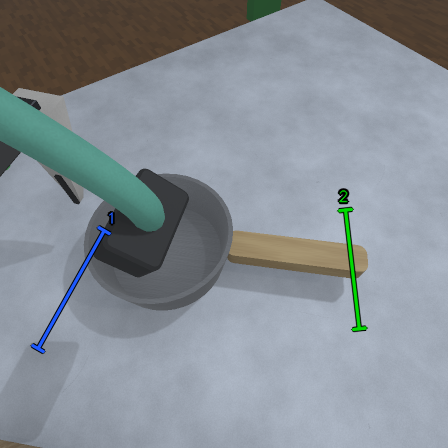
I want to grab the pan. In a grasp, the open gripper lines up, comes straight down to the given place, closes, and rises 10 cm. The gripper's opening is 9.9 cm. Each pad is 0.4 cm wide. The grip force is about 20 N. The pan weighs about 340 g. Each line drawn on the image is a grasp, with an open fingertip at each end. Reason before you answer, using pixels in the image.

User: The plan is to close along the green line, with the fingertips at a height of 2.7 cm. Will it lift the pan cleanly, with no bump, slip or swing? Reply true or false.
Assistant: Open fingertips: (359, 328) and (345, 210)
Way in: clear.
The fingers overlap it by 1.0 cm from their tips.
Width at the pads: 2.1 cm
Once gripped, the pads press on it head-on.
Weight: about 340 g
Center of mass: (175, 247), 14.2 cm horizontally from the middle of where it's gripped
That's more twist than the pads can resist.
Answer: false
